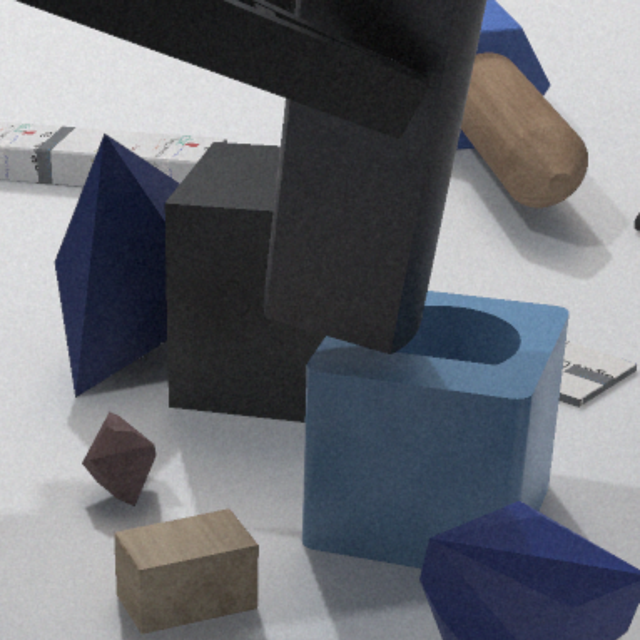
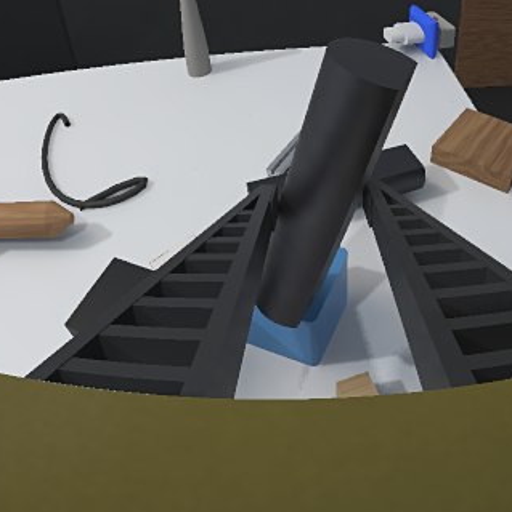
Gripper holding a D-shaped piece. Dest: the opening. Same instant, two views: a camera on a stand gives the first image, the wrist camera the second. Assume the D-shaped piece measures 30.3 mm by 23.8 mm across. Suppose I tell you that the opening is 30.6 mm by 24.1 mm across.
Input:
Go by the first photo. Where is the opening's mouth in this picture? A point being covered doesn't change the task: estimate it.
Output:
[440, 337]
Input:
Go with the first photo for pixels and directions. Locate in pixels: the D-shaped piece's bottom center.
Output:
[342, 308]
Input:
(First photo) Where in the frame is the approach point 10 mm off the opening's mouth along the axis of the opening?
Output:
[444, 290]
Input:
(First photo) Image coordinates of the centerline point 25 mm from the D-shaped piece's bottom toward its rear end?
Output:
[358, 203]
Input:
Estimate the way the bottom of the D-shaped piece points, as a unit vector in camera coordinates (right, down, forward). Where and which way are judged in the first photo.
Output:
[0.02, 0.63, 0.78]
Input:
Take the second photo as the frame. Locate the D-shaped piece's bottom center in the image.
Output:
[290, 296]
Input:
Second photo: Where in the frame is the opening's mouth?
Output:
[287, 271]
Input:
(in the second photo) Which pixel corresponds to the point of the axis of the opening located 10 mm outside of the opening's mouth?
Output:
[285, 256]
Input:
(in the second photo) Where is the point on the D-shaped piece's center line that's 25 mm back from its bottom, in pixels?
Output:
[306, 255]
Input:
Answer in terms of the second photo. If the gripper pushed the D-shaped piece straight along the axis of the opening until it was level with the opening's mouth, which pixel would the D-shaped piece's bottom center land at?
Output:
[291, 307]
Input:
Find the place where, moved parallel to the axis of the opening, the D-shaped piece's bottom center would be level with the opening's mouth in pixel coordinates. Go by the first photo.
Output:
[340, 347]
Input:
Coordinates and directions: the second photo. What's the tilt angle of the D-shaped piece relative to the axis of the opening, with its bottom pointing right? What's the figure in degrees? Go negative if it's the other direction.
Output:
-17.9
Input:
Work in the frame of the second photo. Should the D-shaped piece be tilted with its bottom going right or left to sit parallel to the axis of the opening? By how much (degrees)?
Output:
17.9 degrees right
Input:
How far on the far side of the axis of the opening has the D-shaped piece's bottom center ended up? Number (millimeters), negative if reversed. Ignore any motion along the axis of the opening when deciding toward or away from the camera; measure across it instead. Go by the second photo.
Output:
-20
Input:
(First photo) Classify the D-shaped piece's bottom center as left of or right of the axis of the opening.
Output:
left
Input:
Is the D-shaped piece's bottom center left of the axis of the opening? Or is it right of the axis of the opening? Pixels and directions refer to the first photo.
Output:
left
